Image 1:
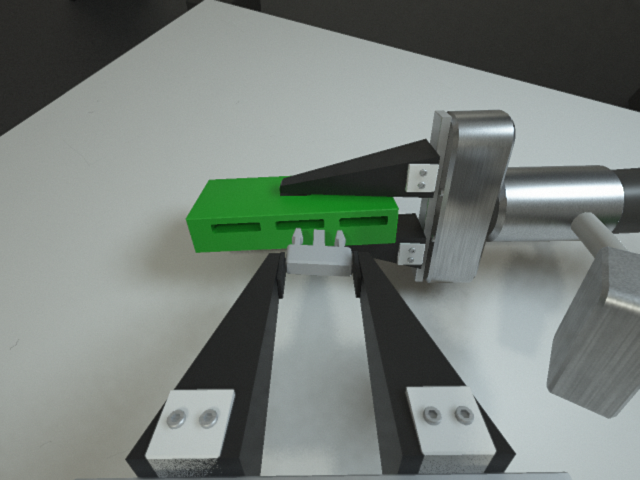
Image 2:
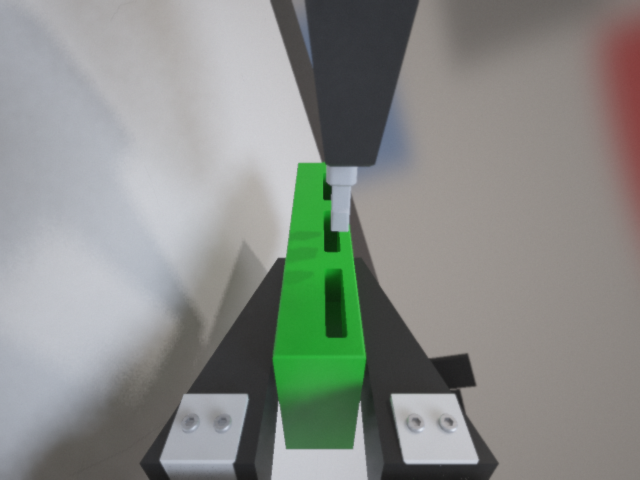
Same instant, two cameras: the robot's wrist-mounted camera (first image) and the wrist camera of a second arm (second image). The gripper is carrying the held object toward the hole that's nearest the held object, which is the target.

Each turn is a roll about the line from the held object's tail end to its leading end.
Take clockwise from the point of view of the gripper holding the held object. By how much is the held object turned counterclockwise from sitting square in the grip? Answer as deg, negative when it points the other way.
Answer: -4
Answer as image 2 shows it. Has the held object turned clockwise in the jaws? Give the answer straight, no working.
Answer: Yes
